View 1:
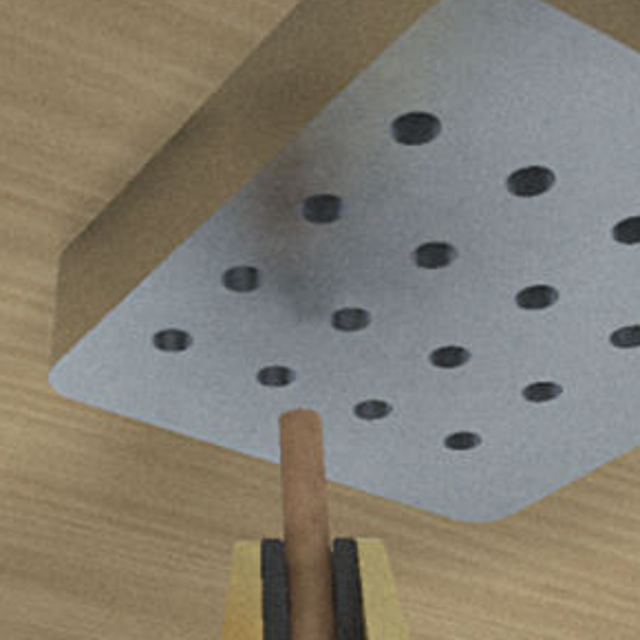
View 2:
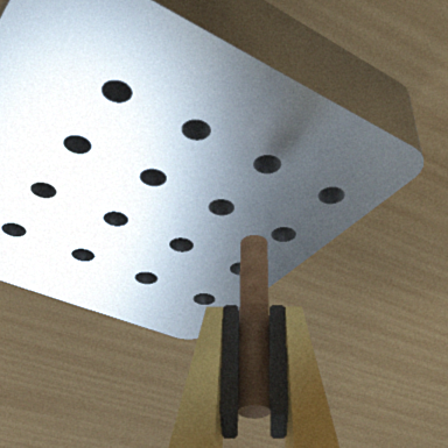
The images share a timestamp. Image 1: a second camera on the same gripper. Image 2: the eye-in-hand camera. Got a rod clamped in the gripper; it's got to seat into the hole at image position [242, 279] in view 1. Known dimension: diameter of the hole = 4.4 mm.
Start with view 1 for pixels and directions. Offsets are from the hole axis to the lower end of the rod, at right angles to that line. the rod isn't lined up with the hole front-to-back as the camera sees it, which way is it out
back, away from the camera

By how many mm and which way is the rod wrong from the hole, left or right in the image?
5 mm right

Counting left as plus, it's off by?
-5 mm
